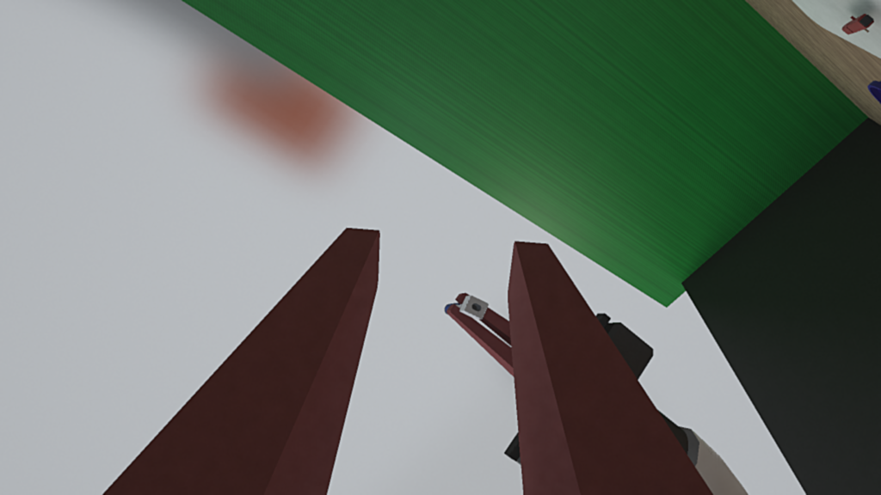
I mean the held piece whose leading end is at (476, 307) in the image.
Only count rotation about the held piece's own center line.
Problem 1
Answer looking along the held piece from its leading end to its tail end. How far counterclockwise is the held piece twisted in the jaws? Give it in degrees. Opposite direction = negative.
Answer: 12
